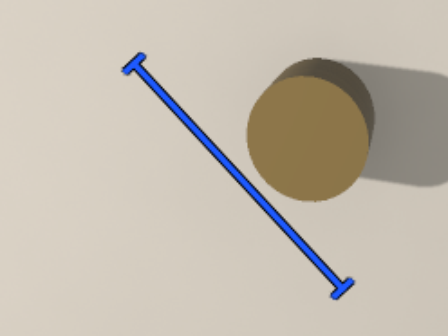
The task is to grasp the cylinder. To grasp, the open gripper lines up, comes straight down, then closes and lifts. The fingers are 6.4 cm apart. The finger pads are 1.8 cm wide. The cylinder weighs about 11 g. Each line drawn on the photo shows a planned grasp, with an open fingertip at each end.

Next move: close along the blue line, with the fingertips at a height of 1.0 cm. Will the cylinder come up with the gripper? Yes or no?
No
